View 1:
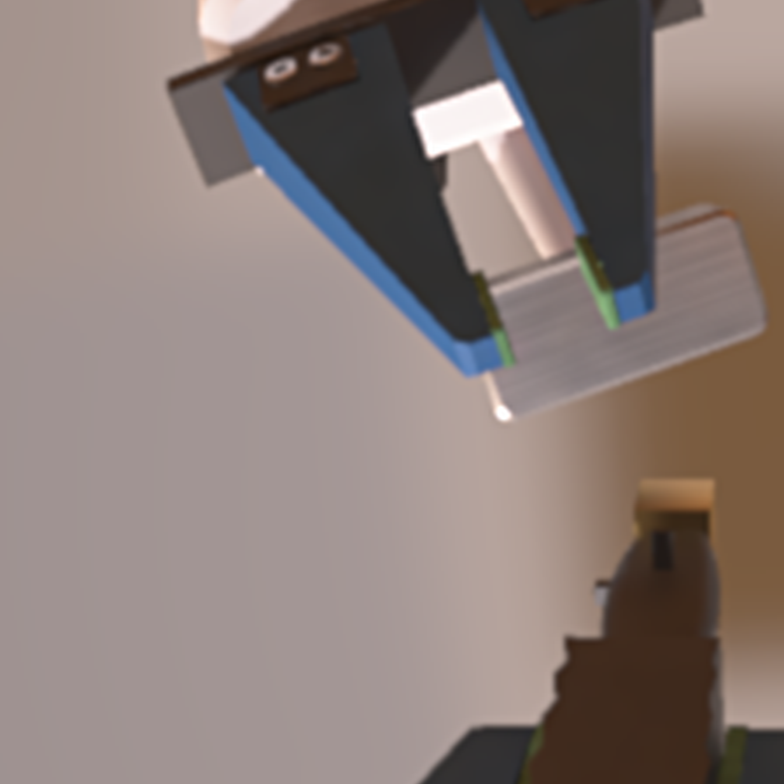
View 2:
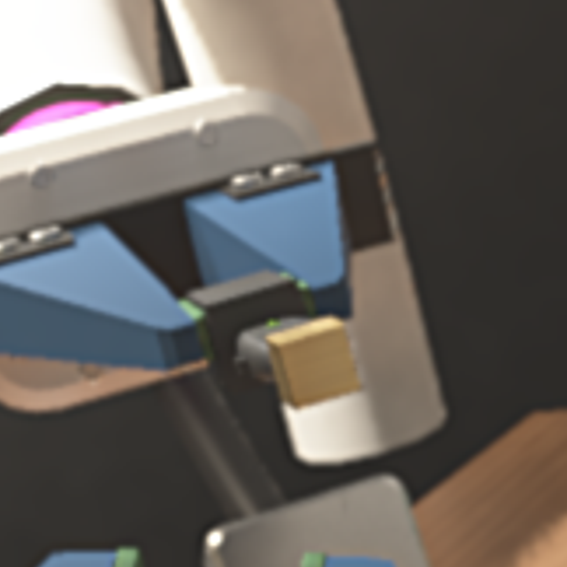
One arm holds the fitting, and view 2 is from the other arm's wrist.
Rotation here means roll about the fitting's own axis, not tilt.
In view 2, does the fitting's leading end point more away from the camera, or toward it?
toward

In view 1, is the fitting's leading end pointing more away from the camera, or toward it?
away
